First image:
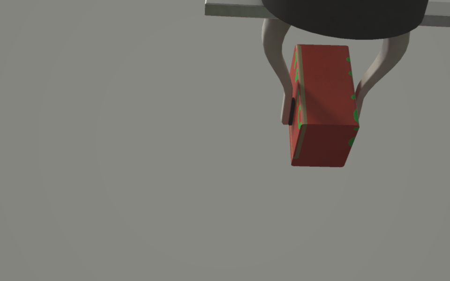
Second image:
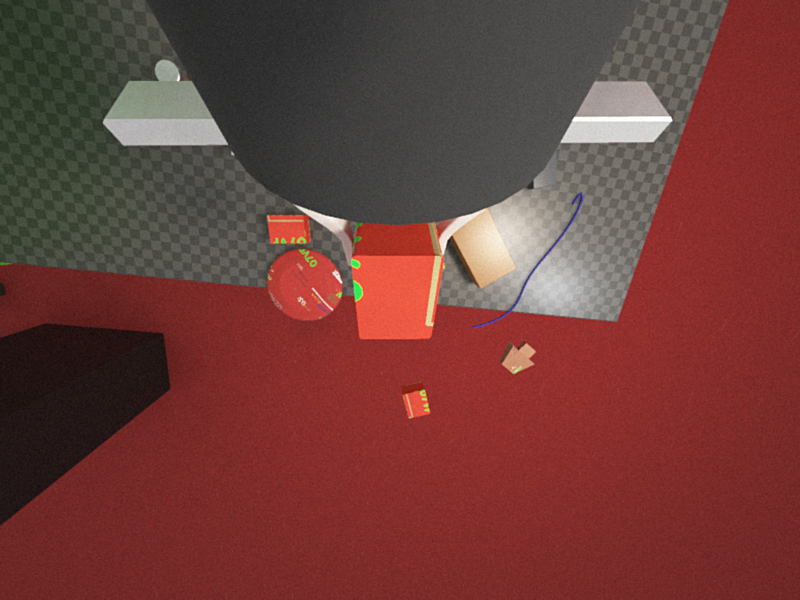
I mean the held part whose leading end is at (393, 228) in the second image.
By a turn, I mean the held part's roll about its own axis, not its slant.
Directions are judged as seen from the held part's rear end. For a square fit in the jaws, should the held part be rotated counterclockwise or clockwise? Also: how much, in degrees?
Counterclockwise, 1.6°
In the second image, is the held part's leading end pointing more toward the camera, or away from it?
Away
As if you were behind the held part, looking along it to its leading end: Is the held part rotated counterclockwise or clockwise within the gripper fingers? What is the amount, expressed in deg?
Clockwise, 1.6°
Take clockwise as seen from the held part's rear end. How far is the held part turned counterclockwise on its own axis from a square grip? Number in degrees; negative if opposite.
-1.6
